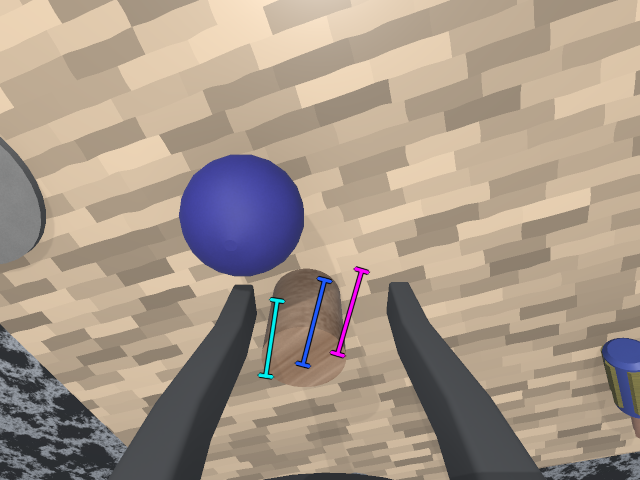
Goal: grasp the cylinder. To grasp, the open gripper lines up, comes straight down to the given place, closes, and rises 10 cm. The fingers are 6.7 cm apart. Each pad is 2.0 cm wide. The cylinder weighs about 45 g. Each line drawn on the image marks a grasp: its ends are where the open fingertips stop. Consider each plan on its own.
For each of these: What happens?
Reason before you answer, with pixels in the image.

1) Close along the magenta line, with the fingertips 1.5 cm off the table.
Open fingertips: (337, 354) and (361, 270)
Way in: clear.
The fingers overlap it by 3.6 cm from their tips.
They meet a corner or a slope.
That's too steep for friction to hold.
Answer: It slips out as the fingers close.

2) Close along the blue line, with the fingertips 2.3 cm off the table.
Open fingertips: (302, 364) and (324, 280)
Way in: clear.
The fingers overlap it by 2.8 cm from their tips.
Width at the pads: 4.2 cm
Once gripped, the pads press on it head-on.
Weight: about 45 g
Center of mass: (305, 324), 0.5 cm horizontally from the middle of where it's gripped
The pads can hold that.
Answer: It's held firmly, and lifts cleanly.
